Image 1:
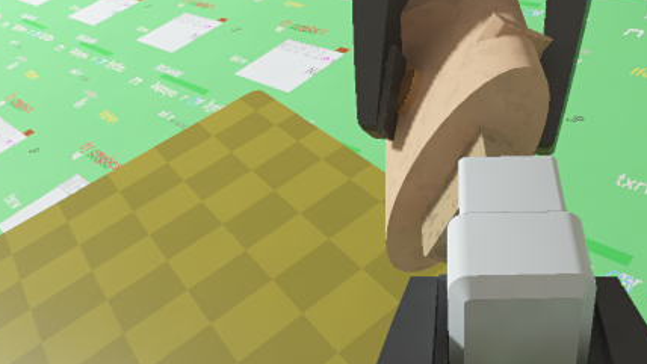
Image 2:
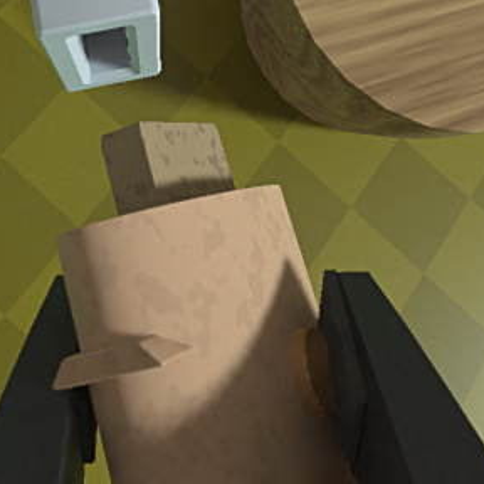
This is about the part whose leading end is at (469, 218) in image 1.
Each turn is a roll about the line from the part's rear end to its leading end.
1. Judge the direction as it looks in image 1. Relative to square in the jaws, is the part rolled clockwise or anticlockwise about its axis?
clockwise
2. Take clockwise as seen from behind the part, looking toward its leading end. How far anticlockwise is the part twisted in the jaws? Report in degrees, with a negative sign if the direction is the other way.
28
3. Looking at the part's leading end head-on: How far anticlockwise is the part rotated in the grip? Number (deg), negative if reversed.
-28
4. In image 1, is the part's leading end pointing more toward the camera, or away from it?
toward
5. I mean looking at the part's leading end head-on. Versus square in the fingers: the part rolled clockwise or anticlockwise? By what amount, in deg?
clockwise, 28 deg
